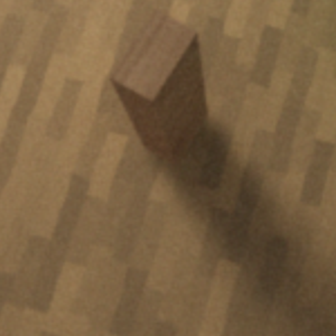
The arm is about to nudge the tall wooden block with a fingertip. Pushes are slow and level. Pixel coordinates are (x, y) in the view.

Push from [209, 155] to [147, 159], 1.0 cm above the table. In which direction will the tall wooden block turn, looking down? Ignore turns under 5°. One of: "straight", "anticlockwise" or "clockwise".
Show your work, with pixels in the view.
In the view, it goes mostly left.
The center of mass is at [167, 99]. Projected to the push's height, it's at [175, 126].
The push's line passes below the center of mass.
Pushing left, below the center of mass, turns it clockwise.
Answer: clockwise
